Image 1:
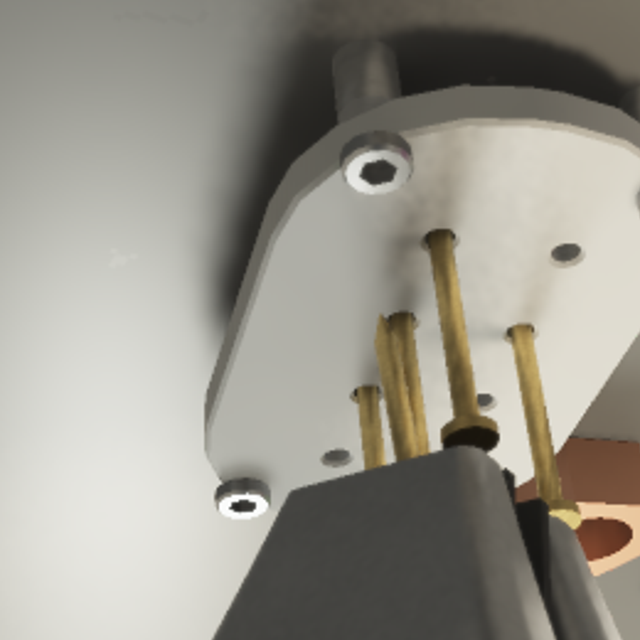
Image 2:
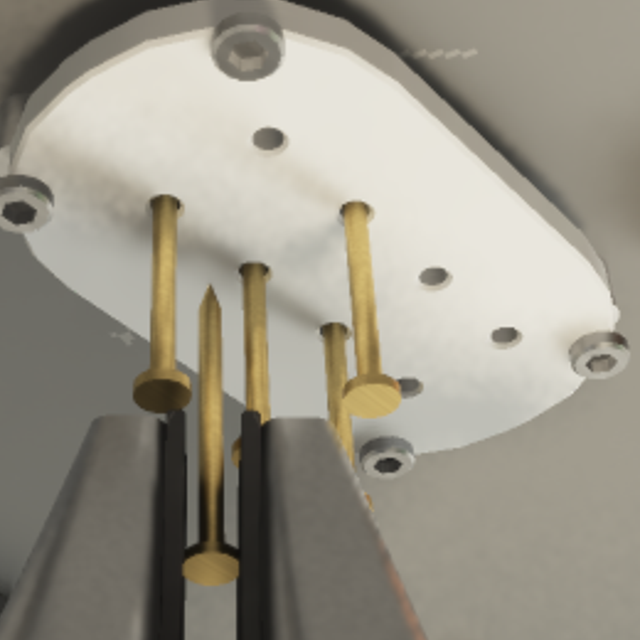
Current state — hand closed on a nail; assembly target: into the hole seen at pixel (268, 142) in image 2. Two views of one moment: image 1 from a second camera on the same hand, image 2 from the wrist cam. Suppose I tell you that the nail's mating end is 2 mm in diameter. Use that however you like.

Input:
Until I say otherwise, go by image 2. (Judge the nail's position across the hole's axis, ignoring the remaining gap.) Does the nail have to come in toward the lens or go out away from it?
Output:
in

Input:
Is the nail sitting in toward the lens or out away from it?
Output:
out

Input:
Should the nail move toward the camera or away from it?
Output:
toward

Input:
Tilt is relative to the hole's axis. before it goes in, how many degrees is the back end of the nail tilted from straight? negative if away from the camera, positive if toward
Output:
+3°

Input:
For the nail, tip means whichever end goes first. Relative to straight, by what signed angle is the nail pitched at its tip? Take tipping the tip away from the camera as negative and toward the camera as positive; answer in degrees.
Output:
-3°

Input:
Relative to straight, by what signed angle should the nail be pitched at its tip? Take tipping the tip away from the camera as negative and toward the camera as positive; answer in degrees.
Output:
+3°

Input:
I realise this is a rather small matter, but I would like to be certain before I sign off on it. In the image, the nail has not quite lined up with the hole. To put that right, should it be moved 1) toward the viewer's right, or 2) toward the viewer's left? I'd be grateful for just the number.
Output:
1

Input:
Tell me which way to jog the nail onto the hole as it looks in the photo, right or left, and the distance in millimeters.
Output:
Right, 5.0 millimeters

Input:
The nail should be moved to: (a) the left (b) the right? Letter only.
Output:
b
